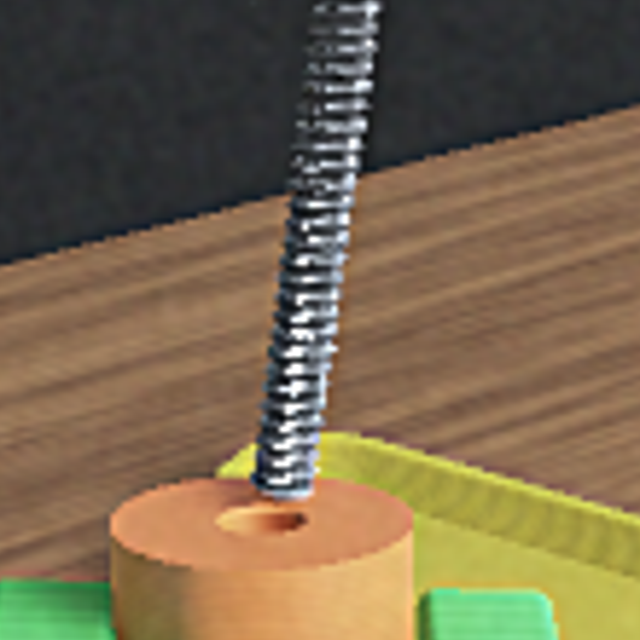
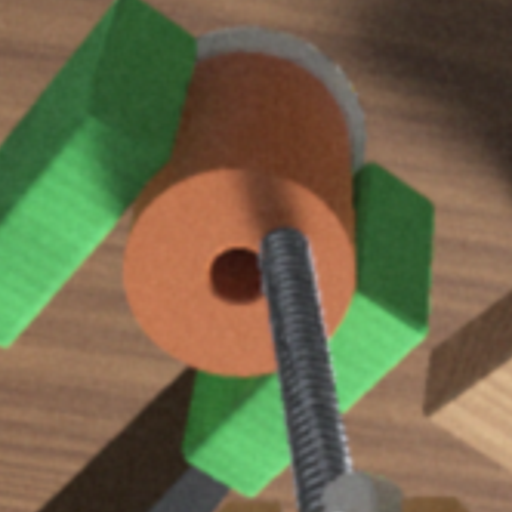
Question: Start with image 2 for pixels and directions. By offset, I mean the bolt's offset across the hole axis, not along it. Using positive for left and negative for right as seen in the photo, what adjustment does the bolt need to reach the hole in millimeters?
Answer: +3 mm
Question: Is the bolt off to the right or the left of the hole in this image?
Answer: The right
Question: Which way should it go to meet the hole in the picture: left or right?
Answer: Left
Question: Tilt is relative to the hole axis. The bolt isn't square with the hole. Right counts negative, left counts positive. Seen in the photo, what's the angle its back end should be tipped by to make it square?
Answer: 6°
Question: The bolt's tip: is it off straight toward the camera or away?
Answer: Toward, by 5°.
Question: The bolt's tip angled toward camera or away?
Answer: toward
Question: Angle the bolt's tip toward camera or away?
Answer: away
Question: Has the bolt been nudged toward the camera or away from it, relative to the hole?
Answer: Toward it
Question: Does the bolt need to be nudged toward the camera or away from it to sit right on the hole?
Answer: Away from it
